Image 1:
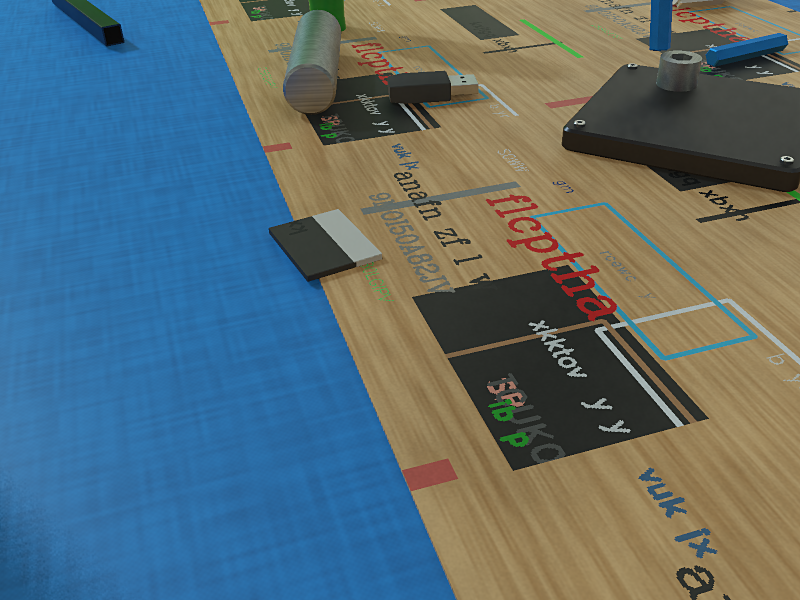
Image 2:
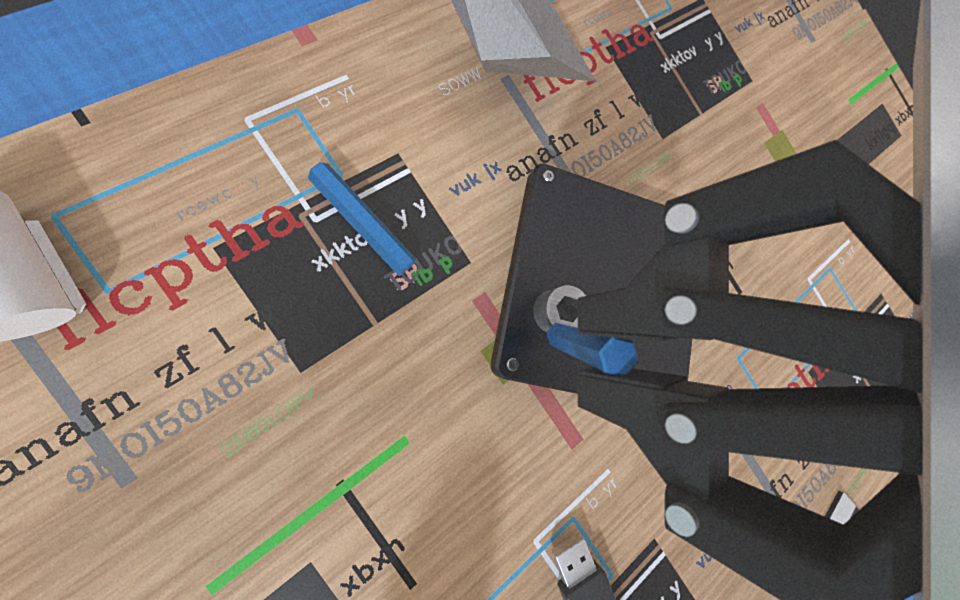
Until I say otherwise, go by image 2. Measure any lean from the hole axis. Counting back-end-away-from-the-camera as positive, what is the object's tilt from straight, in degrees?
-11 degrees
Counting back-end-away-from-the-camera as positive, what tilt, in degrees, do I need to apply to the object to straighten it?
11 degrees
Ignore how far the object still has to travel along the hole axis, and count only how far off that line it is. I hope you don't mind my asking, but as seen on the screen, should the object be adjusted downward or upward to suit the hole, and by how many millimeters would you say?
Upward, 8 mm
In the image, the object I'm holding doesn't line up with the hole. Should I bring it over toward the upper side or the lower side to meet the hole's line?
upper
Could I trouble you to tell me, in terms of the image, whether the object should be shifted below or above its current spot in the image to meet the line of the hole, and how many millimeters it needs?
Above, 8 mm
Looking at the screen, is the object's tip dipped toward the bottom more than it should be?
No
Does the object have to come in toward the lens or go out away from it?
out
